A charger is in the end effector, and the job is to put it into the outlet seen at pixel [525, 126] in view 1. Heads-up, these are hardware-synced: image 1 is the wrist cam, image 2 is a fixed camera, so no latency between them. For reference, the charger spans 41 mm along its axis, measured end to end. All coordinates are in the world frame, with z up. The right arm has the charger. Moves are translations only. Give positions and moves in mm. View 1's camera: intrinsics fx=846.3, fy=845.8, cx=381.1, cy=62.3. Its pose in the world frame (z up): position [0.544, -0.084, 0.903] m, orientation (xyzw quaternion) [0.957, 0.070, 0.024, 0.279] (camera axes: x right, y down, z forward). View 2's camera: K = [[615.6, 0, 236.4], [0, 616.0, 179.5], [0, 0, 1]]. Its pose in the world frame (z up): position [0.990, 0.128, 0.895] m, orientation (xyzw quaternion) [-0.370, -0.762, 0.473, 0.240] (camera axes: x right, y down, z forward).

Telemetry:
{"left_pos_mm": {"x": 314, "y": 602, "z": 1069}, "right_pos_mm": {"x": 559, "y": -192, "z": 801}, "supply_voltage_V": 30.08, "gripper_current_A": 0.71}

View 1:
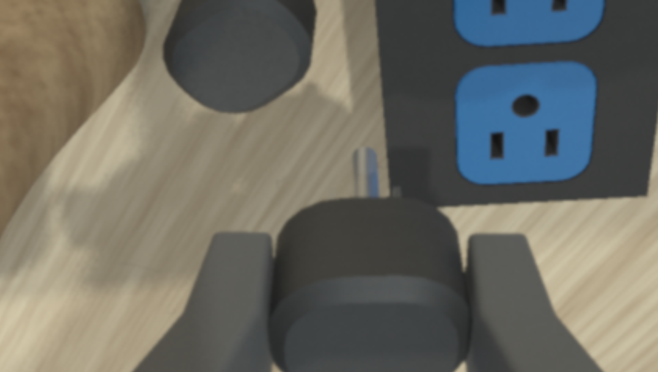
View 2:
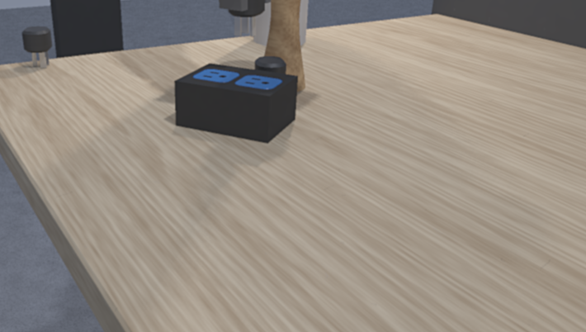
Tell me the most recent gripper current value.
0.71 A
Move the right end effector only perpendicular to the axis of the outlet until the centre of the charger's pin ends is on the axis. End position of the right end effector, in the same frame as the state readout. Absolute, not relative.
{"x": 596, "y": -195, "z": 801}
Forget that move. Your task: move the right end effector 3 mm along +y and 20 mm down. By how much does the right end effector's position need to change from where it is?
{"x": 0, "y": 3, "z": -20}
